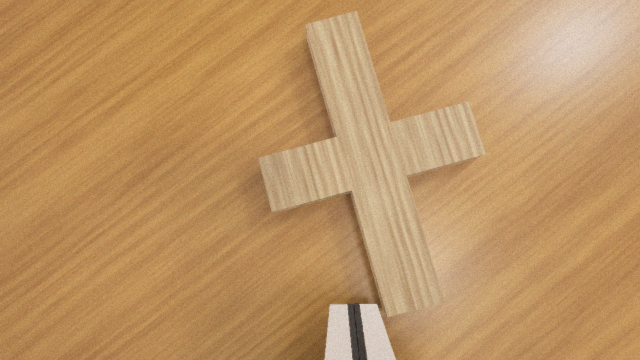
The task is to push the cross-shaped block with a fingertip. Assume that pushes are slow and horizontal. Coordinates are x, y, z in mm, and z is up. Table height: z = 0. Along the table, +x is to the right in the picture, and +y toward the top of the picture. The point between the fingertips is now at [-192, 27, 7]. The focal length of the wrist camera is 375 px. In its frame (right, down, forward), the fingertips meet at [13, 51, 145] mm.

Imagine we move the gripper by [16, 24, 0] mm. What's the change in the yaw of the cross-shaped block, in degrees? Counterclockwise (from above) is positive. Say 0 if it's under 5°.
16

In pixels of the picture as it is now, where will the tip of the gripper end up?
[393, 251]

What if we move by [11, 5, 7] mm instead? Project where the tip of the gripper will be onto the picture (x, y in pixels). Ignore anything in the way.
[385, 303]
